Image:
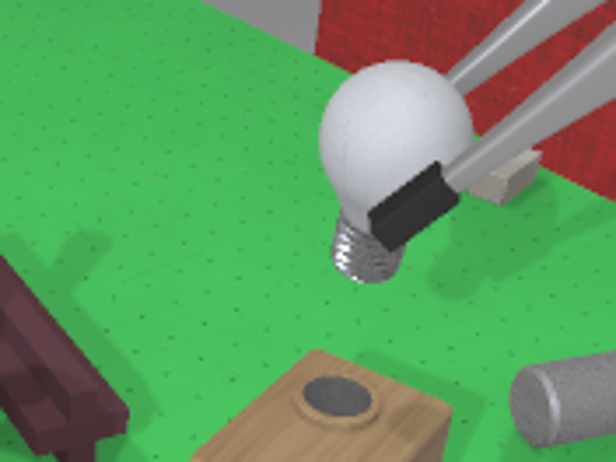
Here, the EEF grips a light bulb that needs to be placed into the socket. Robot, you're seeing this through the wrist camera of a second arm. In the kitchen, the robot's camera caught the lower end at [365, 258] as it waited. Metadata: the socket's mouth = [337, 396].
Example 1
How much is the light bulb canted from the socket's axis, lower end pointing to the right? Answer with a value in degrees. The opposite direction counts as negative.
-4
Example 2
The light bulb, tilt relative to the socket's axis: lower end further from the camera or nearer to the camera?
Further
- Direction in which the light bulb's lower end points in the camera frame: [-0.14, 0.59, 0.79]
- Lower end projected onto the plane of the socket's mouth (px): [341, 394]
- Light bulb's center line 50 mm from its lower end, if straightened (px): [400, 54]
